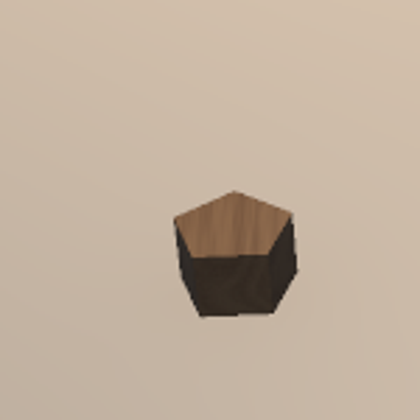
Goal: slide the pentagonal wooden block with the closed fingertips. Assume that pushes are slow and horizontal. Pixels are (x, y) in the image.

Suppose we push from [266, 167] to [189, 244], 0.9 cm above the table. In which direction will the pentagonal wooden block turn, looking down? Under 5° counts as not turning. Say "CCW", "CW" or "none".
CCW
